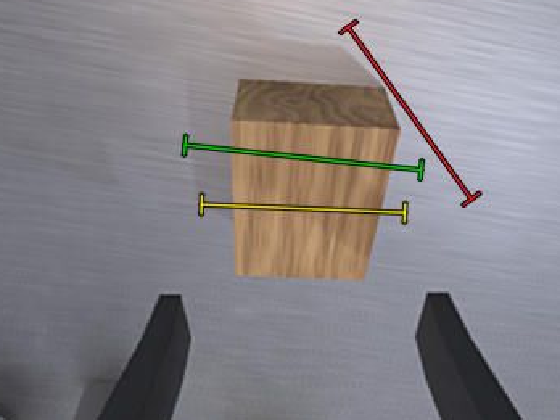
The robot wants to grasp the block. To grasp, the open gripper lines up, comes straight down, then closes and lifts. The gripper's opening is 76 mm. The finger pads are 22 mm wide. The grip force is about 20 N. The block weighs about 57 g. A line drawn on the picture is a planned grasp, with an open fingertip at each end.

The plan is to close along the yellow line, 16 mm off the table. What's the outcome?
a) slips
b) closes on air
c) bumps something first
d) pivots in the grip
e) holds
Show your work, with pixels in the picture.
Open fingertips: (201, 204) and (404, 212)
Way in: clear.
The fingers overlap it by 14 mm from their tips.
Width at the pads: 49 mm
Once gripped, the pads press on it head-on.
Weight: about 57 g
Center of mass: (305, 186), 9 mm horizontally from the middle of where it's gripped
The pads can hold that.
Answer: e
